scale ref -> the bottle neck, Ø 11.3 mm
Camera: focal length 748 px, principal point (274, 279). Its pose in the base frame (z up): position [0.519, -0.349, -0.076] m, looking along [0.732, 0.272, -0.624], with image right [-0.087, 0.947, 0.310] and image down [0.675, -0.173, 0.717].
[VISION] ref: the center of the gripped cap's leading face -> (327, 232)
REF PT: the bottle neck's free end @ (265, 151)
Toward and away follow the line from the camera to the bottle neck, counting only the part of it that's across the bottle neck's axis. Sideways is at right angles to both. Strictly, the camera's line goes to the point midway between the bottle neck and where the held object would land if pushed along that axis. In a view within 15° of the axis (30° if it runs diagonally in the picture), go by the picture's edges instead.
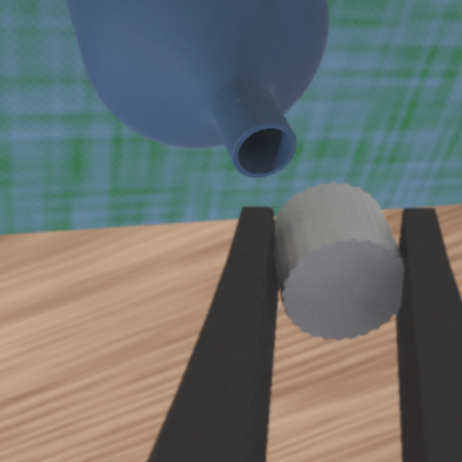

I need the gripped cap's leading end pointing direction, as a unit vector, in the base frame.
[0.17, 0.21, -0.96]
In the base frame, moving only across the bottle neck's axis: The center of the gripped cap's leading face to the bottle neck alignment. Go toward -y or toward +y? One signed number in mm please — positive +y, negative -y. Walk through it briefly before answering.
Move to the right ≈ -2.9 mm, along [-0.44, 0.90, 0.00]
Move away from the viewer ≈ -0.2 mm, along [0.90, 0.44, 0.00]
y: -2.9 × 0.9 + -0.2 × 0.44 = -2.7 mm
Answer: -2.7
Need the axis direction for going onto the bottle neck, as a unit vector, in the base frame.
[0.00, 0.00, -1.00]
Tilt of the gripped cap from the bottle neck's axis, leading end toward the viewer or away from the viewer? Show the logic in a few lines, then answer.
If it were straight, the gripped cap would be seen about 50° from end-on
It's seen about 36° from end-on
Its tail end leans 50 - 36 = 14° toward the viewer, so its leading end points away from the viewer
Answer: away
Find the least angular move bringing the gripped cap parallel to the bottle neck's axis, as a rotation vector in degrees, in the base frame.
[-12, 10, 0]
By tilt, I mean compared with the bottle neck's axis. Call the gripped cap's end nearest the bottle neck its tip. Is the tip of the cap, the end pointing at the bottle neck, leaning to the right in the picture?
Yes
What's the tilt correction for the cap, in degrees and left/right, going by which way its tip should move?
6° left
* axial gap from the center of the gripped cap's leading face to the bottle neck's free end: 21.4 mm
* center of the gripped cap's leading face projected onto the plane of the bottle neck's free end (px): (281, 144)
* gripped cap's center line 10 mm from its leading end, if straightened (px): (353, 282)
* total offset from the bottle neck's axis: 2.9 mm
